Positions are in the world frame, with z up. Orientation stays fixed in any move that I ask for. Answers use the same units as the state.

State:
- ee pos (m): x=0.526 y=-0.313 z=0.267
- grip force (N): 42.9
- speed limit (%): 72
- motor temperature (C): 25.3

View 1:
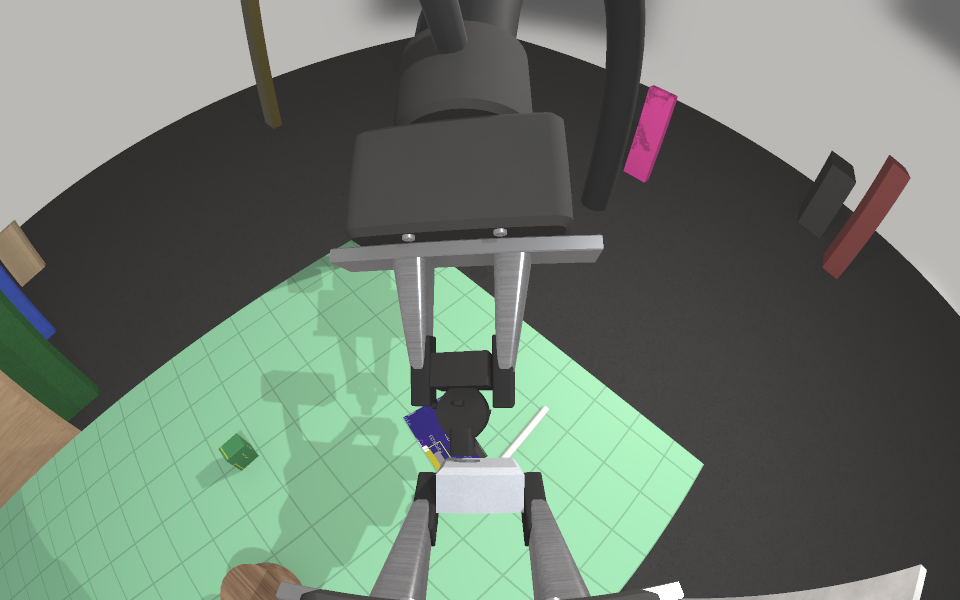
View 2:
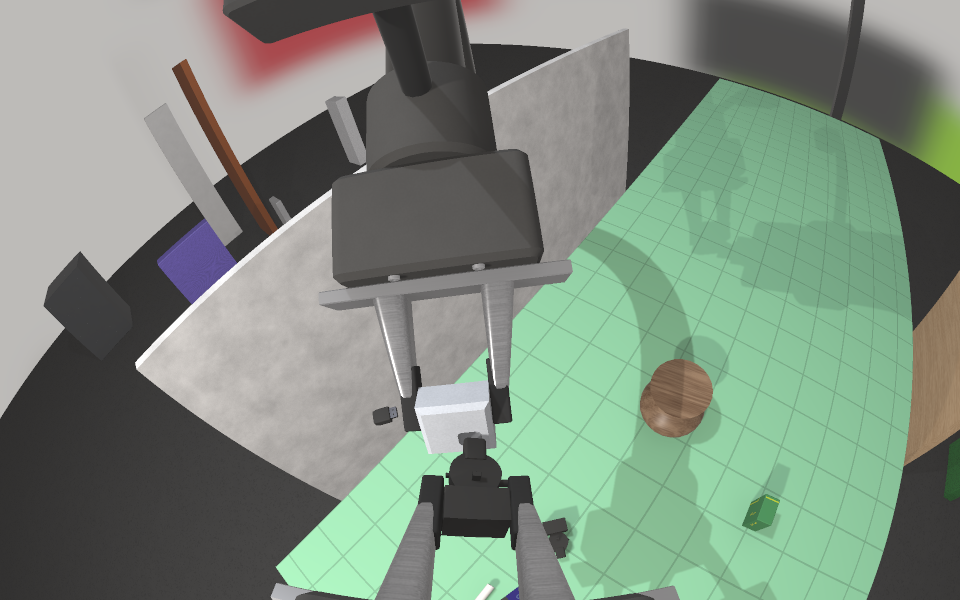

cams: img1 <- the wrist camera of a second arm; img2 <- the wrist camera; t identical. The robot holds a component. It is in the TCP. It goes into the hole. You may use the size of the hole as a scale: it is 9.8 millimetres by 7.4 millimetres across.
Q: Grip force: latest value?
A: 42.9 N
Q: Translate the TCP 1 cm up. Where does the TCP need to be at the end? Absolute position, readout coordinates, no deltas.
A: x=0.526 y=-0.313 z=0.277
